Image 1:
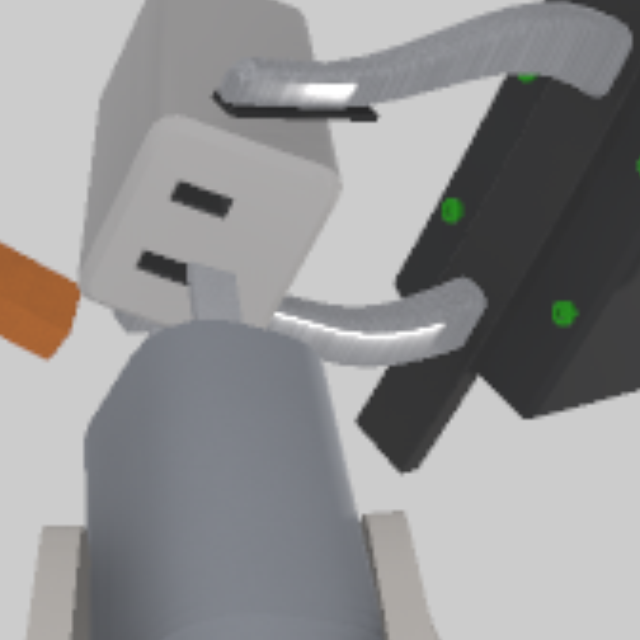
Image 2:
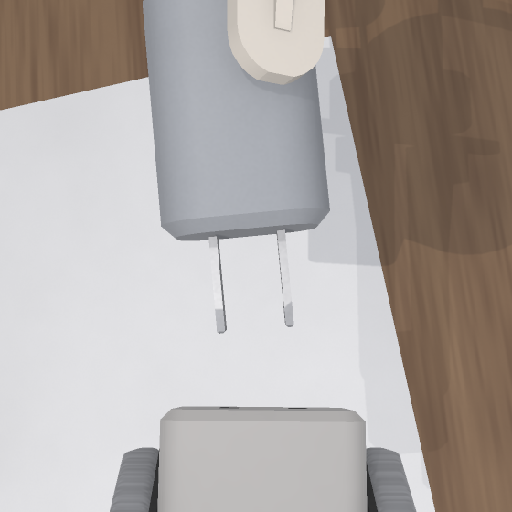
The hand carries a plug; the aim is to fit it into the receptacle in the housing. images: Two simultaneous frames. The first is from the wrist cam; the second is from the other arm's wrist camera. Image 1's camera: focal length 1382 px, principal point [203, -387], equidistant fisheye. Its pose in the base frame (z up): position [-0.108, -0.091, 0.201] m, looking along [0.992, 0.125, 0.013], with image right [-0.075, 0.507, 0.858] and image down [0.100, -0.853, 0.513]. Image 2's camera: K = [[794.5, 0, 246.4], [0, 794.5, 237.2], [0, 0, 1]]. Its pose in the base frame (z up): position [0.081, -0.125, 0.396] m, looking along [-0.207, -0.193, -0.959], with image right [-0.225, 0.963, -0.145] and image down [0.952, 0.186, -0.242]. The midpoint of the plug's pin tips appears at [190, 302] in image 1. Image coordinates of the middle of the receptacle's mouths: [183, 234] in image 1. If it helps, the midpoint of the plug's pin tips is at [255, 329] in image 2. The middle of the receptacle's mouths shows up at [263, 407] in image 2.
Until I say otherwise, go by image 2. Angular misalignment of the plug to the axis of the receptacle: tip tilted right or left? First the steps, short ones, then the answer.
Tip at [255, 329]
50 mm back along its center line: [232, 68]
If it were straight, that would be at [257, 77]
The difference has a component of 25.1 px left
At about 5.12 px/mm, that's 25.1 / 5.12 = 4.9 mm
Its rear end leans asin(4.9 / 50) = 6° that way, so its tip points right
=> right
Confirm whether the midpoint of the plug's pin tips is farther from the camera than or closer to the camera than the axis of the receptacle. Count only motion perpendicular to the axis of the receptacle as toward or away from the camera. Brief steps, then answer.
Image 2: tip at [255, 329], receptacle at [263, 407]
Image 1: tip at [190, 302], receptacle at [183, 234]
Let g be the gap along the axis, d the offset away from image 2's camera, and s the offset to the right in image 2
s ≈ -1.5 mm
In image 2 it looks 14.3 mm out along the axis: 1.0 g + 0.02 d = 14.3
In image 1 it looks 0.8 mm across the axis (right is positive): -0.92 d + 0.39 s = 0.8
Solving: g = 14.3 mm, d = -1.5 mm
=> closer
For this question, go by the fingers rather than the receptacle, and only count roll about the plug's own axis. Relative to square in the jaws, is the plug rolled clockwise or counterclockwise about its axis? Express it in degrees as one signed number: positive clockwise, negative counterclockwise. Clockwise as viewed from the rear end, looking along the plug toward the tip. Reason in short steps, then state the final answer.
Across its tip, its midline runs from [218, 333] to [293, 326]
Square in the fingers, that would run from [221, 333] to [289, 325]
So it's rolled about 27° clockwise
=> 27
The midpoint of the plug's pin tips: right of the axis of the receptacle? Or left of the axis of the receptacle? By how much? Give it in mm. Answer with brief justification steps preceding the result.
Tip at [255, 329], receptacle at [263, 407]
Gap along the axis ≈ 14.4 mm
Pushed straight in, it lands at [255, 408]
Its miss has a component of 8.2 px left
Scale that way ≈ 5.41 px/mm
Offset = 8.2 / 5.41 = 1.5 mm
=> left, 1.5 mm
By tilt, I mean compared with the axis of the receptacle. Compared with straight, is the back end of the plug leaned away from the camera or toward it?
Toward the camera
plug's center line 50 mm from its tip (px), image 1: [226, 603]
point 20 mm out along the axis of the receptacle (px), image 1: [184, 314]
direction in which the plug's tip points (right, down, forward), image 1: [-0.08, -0.24, 0.97]
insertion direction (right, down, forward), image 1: [-0.02, -0.11, 0.99]
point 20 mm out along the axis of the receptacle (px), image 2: [264, 300]
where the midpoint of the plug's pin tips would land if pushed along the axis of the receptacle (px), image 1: [189, 246]
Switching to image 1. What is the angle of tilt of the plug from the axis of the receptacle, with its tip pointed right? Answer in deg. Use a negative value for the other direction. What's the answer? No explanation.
-4
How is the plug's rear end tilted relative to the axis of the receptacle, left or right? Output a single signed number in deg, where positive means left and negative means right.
-4
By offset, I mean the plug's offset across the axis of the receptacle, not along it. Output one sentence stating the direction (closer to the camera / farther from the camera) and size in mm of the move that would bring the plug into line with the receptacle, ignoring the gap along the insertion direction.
Move it 2.0 mm closer to the camera.
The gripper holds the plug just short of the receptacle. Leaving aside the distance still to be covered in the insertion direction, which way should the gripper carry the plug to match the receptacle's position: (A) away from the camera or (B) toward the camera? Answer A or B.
B
